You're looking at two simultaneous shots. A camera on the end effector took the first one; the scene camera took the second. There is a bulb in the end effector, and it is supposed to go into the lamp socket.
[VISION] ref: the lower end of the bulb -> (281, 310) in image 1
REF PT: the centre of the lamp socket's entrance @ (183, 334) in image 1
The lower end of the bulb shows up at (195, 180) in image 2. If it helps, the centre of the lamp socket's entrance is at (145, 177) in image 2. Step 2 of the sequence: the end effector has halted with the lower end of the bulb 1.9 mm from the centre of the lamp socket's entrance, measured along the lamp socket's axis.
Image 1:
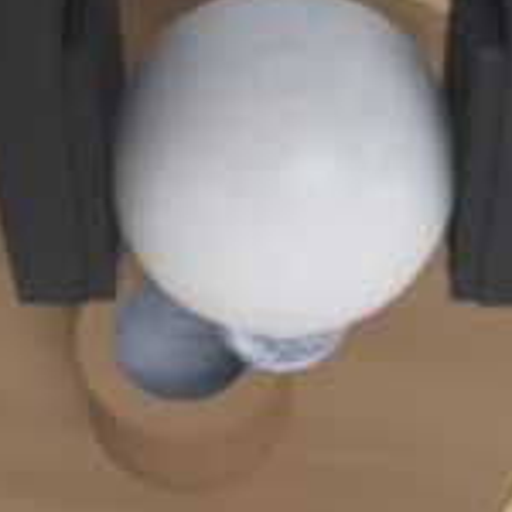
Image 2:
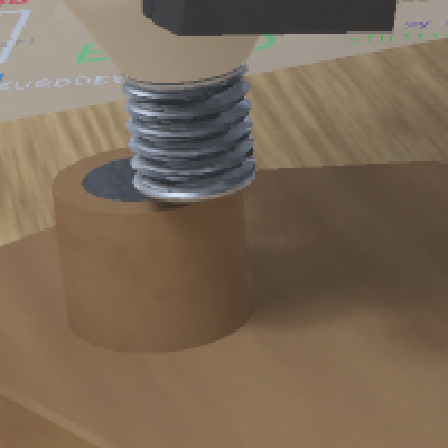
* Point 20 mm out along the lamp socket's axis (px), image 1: (174, 233)
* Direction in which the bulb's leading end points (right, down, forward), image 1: [-0.01, 0.40, 0.91]
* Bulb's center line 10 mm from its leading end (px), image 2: (185, 81)
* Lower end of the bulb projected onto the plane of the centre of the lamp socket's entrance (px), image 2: (197, 199)
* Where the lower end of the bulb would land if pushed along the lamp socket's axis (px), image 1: (281, 319)
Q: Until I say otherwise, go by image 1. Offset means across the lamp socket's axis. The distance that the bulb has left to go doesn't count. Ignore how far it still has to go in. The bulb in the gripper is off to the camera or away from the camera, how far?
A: Away from the camera, 1 mm.
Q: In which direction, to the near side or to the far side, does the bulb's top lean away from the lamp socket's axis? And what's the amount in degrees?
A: 0.0°
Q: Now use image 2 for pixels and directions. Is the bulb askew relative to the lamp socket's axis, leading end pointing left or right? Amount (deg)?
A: 0.0°
